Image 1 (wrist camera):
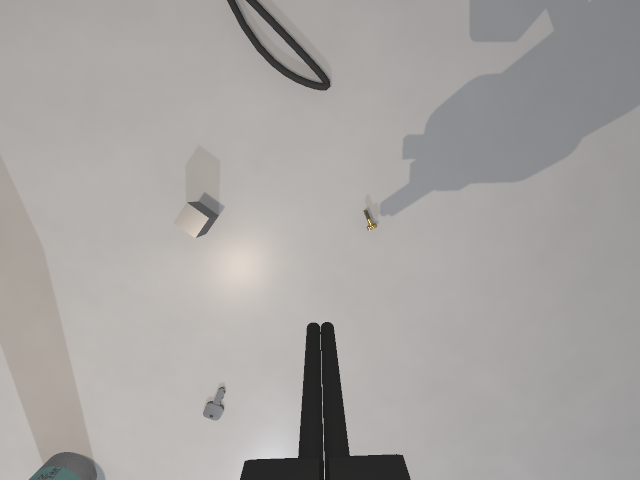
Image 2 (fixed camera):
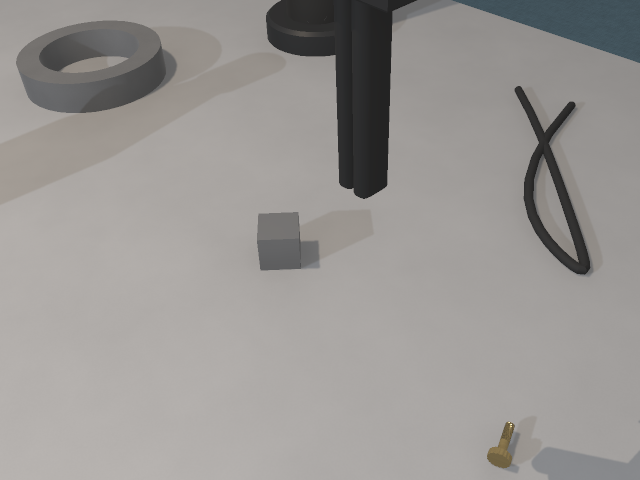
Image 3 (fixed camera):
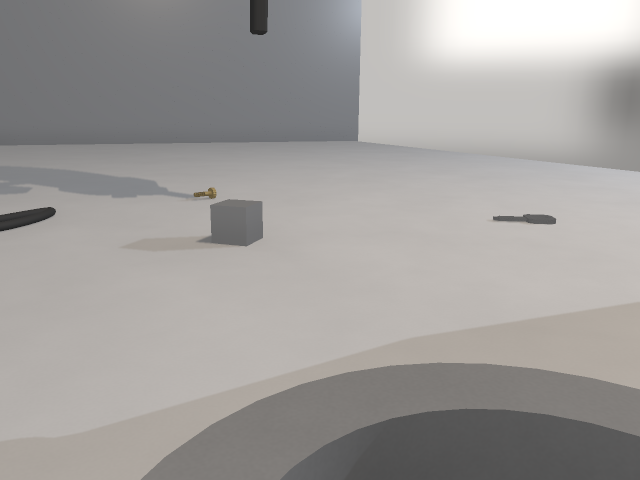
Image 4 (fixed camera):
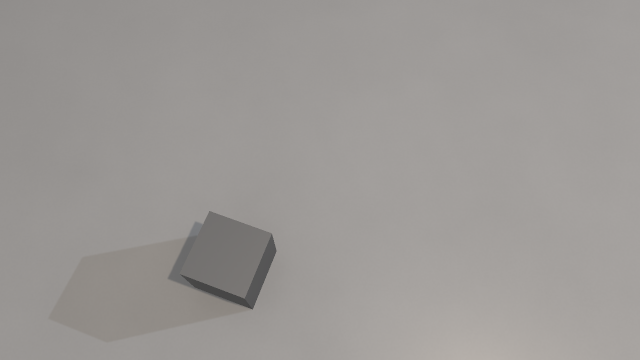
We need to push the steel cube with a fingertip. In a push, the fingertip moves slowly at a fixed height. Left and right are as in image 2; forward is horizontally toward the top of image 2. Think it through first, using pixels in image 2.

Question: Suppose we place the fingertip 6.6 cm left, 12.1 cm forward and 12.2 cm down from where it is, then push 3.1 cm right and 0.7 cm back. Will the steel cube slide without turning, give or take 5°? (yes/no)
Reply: Center of mass: [279, 241]
Path: [231, 232] to [285, 239]
Looking along the push, its line passes 0.6 cm left of the center of mass.
Pushing on the left turns it clockwise.
Answer: no
